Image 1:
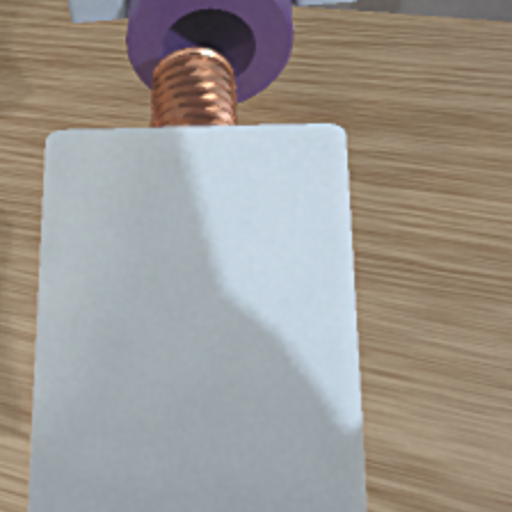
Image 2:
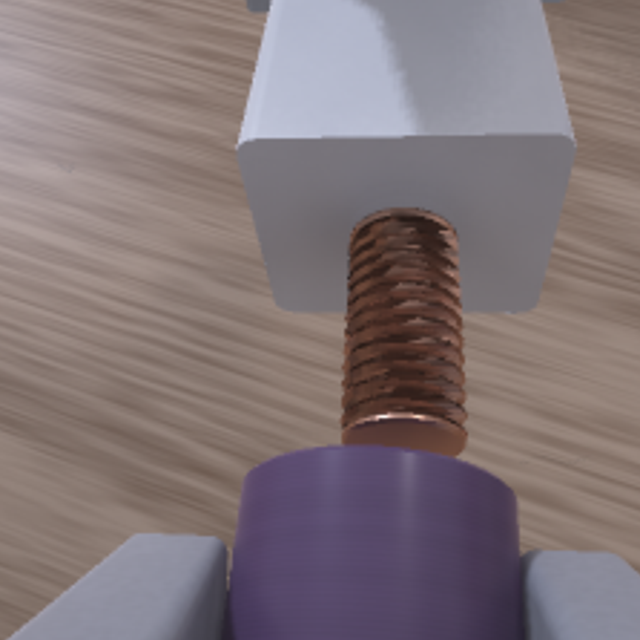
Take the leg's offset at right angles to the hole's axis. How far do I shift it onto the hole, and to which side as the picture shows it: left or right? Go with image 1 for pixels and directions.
1.8 mm to the right
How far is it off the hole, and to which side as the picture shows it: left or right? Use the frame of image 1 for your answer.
1.8 mm to the left
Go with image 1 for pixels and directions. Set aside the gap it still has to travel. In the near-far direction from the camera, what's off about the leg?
It's too far from the camera.
